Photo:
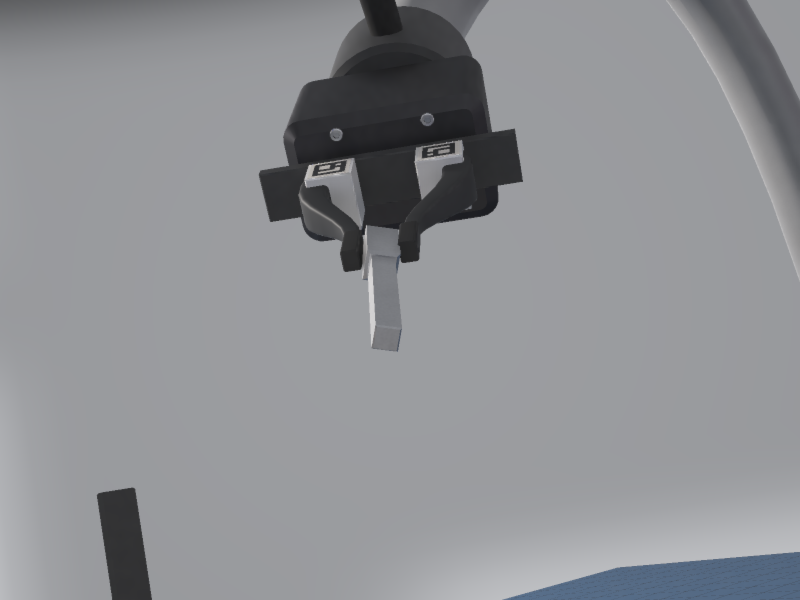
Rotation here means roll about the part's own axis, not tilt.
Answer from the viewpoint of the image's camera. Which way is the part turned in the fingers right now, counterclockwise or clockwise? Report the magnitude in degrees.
19.5° clockwise
